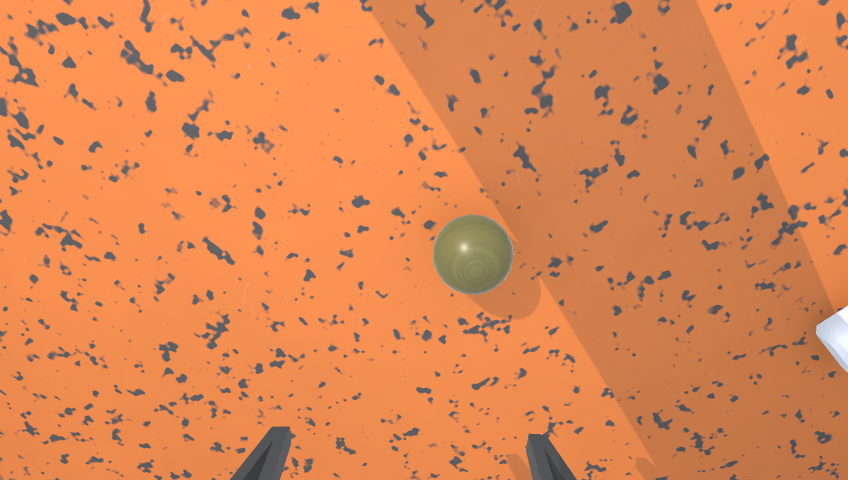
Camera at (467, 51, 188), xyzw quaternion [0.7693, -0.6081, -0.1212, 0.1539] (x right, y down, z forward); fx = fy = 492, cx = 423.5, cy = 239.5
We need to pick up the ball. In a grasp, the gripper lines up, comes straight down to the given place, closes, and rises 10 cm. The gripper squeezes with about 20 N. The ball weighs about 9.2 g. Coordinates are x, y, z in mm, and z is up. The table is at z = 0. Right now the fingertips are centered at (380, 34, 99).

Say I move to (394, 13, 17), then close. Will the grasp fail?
No

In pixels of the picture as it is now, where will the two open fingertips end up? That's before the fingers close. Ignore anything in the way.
(404, 257) and (550, 262)

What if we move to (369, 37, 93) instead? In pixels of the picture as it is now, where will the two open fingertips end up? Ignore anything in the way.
(279, 449) and (499, 455)

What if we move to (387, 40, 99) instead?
(270, 410) and (513, 417)

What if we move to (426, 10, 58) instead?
(434, 221) and (631, 228)

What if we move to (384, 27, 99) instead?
(323, 427) and (561, 434)
